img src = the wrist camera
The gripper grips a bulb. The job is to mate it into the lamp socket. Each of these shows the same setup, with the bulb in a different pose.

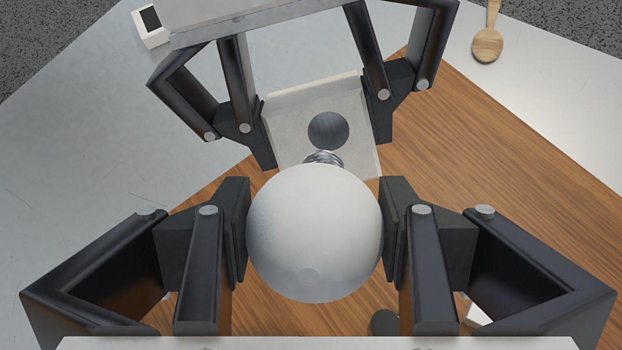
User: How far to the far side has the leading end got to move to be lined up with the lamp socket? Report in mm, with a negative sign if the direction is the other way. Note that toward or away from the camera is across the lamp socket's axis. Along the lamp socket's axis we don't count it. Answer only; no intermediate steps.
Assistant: -4.3
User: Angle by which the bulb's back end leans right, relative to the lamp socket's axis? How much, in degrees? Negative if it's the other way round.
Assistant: -4.6
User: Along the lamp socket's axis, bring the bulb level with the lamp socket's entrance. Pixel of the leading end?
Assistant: (321, 141)

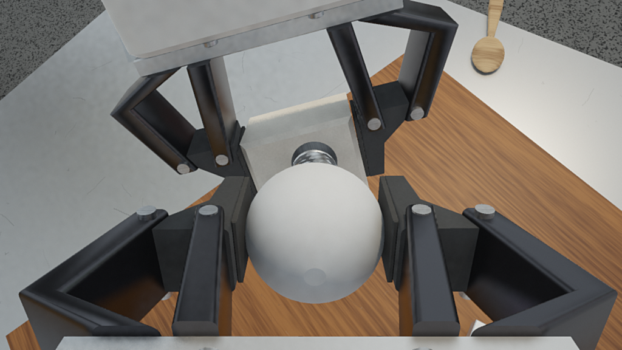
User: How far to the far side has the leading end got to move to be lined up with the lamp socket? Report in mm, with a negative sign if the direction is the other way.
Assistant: 0.0
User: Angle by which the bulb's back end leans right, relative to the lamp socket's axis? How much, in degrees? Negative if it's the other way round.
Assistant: 0.0
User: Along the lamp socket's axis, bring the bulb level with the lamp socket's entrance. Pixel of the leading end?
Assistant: (314, 162)

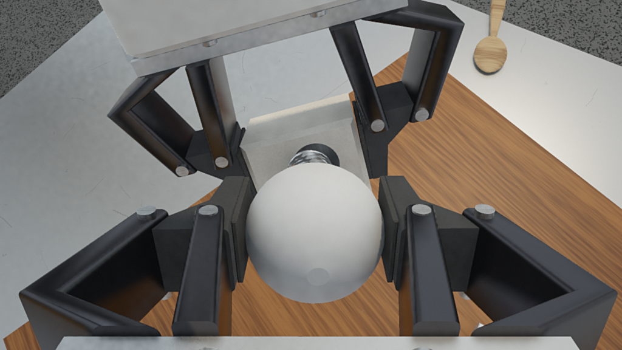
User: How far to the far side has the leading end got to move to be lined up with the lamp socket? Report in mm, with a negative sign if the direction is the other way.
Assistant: -0.9
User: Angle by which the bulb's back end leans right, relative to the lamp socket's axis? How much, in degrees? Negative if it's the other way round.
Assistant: 2.3
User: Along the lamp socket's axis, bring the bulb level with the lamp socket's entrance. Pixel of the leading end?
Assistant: (310, 167)

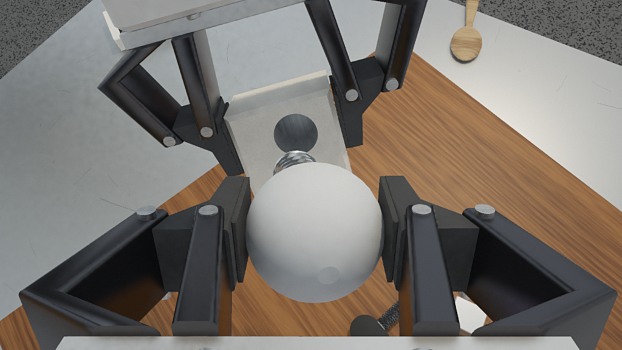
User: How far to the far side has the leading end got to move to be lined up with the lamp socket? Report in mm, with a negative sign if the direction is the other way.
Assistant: -6.9
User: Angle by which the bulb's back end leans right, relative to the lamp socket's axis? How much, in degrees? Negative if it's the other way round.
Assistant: 8.2
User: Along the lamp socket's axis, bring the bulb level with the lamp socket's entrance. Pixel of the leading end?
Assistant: (295, 151)

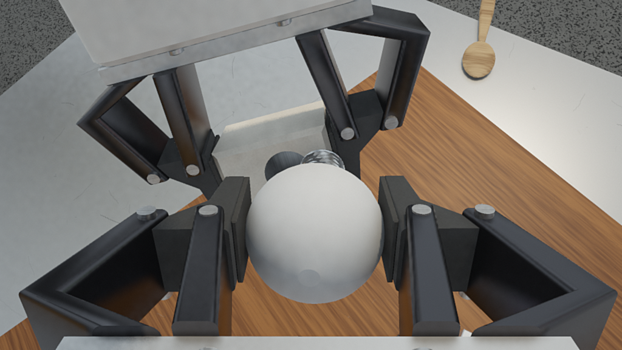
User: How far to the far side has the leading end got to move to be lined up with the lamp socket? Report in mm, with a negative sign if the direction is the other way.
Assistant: 2.5
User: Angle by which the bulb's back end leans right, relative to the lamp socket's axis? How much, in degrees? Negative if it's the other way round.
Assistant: -4.0
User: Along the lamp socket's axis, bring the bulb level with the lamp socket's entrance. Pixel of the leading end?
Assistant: (322, 168)

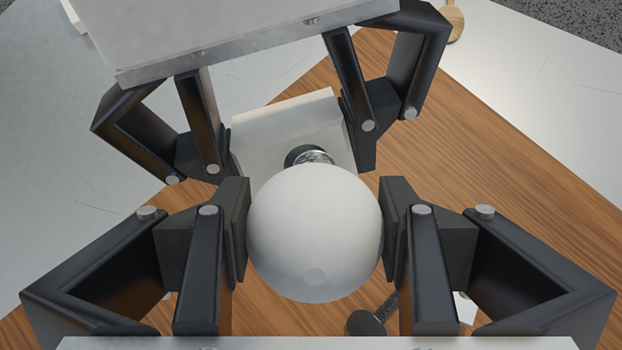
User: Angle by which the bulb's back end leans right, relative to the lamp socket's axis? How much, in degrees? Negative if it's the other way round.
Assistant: -5.9
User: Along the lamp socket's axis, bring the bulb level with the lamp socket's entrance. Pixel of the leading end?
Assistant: (313, 164)

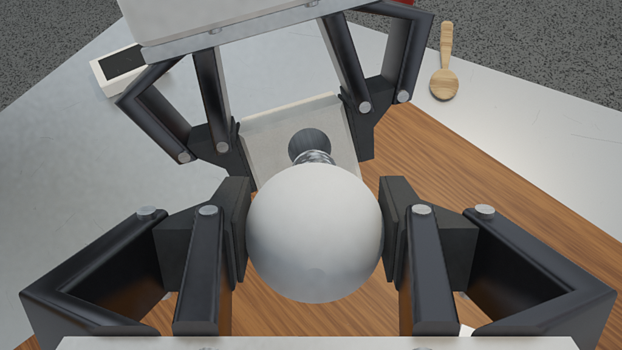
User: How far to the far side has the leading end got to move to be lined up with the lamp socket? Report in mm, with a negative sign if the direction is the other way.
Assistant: -2.9
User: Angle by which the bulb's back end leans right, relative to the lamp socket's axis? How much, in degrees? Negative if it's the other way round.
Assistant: -7.9
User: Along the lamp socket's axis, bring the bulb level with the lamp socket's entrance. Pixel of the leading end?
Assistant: (309, 156)

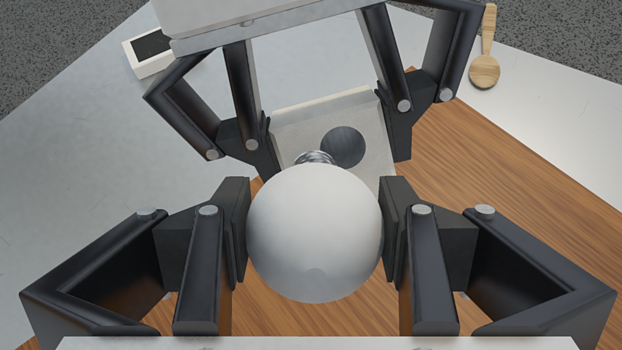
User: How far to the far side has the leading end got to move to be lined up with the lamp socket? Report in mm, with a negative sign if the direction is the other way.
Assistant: -3.1
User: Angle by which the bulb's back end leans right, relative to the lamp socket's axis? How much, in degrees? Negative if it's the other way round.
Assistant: -2.8
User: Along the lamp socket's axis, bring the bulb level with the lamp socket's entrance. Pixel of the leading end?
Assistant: (313, 162)
